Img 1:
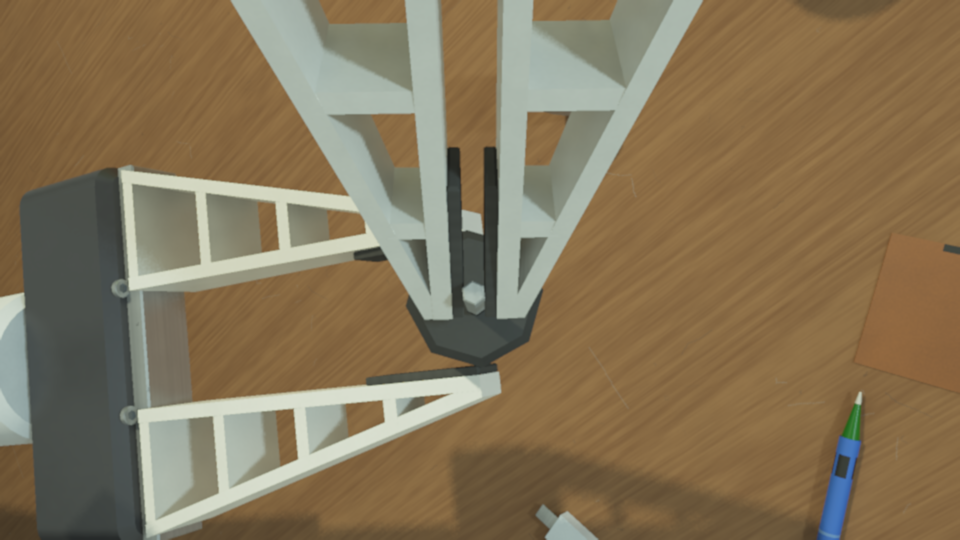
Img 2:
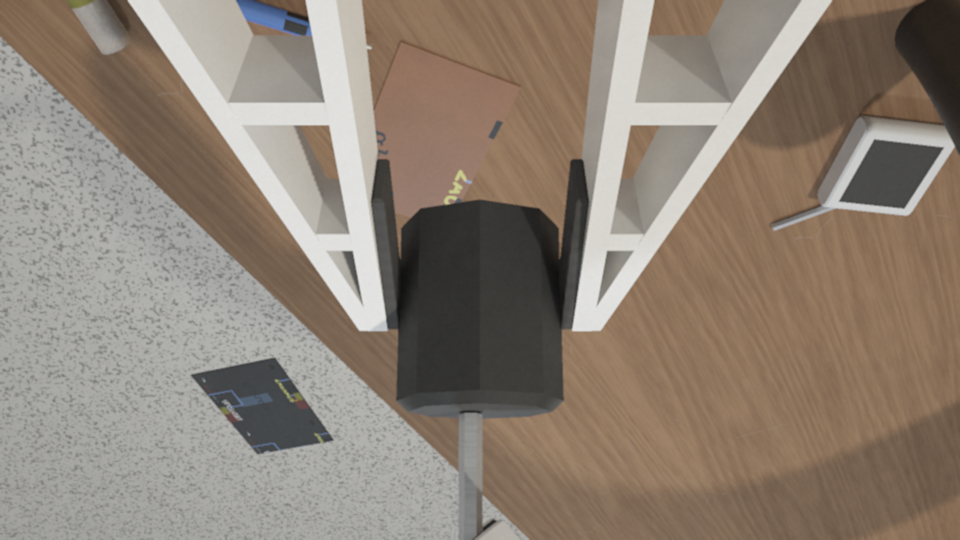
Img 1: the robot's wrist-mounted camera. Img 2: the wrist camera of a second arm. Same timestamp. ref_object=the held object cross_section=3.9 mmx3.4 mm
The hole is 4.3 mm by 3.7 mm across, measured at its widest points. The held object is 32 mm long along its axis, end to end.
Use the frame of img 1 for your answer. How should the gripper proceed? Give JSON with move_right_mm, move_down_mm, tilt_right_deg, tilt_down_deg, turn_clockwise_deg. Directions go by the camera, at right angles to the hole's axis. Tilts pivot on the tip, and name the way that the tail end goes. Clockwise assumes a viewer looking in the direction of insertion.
{"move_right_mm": 0.1, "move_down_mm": 0.0, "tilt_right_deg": 1, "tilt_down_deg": 0, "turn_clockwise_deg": 0}
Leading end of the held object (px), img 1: (475, 305)
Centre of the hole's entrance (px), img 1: (475, 305)
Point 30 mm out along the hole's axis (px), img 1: (476, 294)
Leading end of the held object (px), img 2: (470, 412)
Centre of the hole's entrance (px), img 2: (470, 411)
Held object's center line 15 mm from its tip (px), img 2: (470, 506)
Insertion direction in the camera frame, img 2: [0.00, -0.96, 0.28]
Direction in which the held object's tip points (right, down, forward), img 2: [0.00, -0.96, 0.29]
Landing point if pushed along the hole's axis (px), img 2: (470, 411)
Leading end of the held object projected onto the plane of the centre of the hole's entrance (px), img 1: (475, 305)
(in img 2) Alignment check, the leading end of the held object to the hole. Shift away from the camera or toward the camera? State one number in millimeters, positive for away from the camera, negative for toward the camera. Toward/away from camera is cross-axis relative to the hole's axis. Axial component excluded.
+0.1
